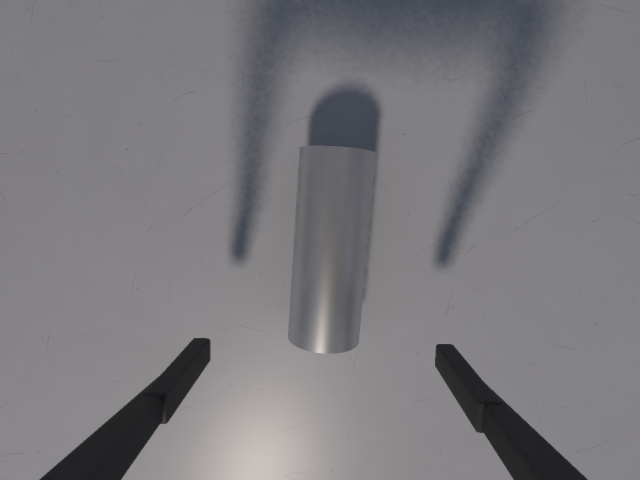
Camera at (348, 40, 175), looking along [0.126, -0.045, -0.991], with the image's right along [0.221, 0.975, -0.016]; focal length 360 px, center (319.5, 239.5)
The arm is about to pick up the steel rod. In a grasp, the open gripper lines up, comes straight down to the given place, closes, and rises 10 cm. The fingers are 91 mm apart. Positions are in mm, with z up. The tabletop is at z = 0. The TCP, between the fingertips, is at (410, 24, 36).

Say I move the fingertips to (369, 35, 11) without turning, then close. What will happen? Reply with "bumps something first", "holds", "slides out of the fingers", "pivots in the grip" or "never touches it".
holds

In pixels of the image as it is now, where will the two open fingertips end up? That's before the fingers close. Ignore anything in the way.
(227, 238) and (425, 242)

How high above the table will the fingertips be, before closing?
11 mm

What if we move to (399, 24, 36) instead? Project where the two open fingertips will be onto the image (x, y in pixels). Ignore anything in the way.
(203, 323) and (429, 328)
